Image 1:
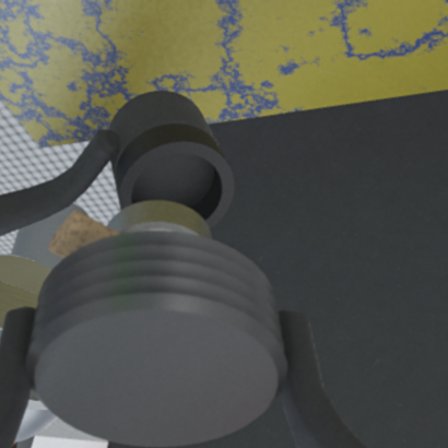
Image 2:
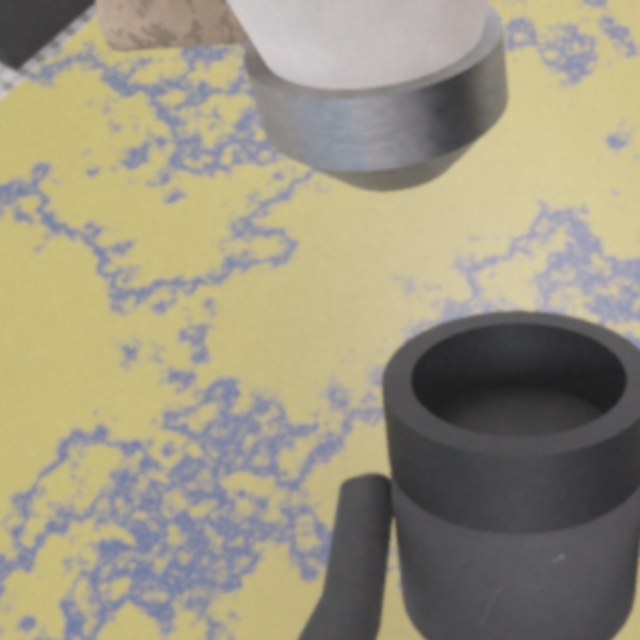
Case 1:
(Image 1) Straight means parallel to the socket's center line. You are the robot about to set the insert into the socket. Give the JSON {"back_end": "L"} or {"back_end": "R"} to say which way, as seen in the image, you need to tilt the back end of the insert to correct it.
{"back_end": "R"}
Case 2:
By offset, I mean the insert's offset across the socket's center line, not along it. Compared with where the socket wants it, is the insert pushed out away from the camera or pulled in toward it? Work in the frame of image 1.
Pulled in
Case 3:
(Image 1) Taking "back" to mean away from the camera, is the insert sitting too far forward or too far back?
too far forward
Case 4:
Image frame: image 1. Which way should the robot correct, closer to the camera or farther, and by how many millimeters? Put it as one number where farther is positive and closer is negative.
+10.9 mm
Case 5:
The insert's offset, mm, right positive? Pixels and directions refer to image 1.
-7.1 mm
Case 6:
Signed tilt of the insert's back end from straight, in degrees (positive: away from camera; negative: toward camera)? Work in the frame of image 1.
+4°
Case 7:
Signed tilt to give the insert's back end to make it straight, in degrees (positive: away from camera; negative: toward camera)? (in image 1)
-4°
